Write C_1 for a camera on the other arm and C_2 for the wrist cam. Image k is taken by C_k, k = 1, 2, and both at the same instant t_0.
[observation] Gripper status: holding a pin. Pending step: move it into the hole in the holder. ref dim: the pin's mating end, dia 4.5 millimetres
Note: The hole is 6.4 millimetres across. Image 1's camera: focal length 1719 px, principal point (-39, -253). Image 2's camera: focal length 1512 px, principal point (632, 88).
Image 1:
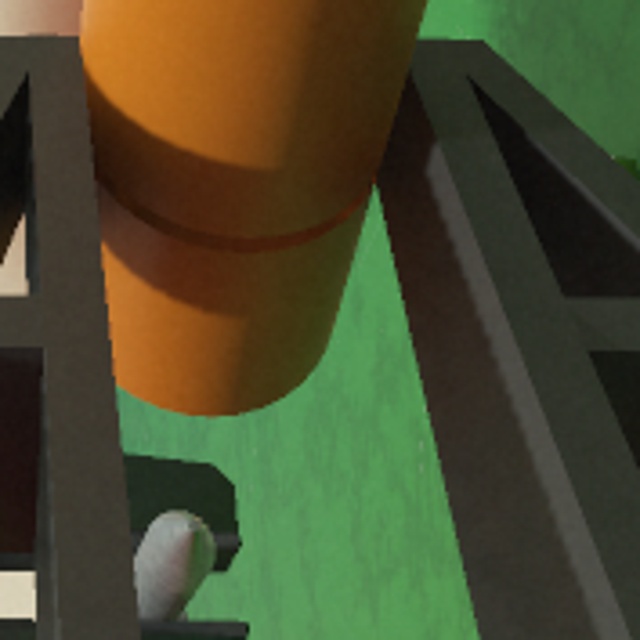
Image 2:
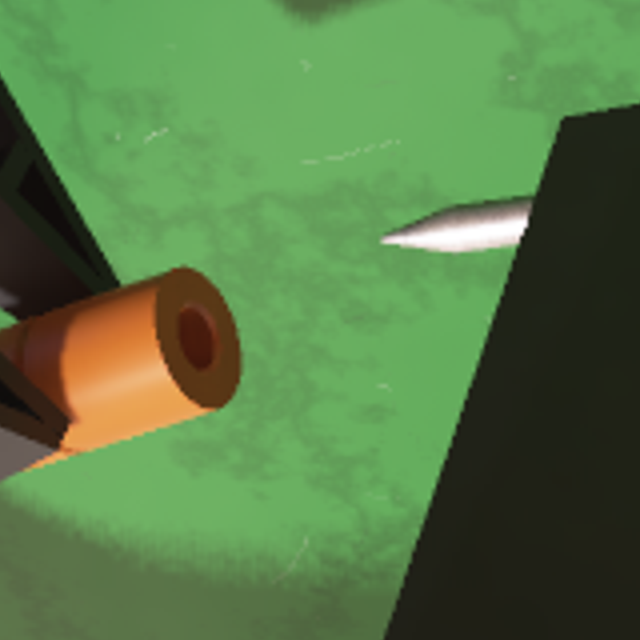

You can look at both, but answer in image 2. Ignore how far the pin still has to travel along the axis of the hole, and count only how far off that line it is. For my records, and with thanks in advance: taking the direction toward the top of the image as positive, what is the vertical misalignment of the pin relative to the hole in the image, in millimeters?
+3.4 mm
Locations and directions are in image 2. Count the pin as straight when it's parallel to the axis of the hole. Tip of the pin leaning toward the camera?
Yes
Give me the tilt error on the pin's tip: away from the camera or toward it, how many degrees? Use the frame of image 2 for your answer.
Toward the camera, 6.6°
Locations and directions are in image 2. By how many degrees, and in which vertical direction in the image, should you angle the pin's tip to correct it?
10.4° down
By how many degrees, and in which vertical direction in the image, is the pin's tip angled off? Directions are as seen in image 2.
10.4° up
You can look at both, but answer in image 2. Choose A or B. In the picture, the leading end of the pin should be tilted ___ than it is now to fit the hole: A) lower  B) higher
A
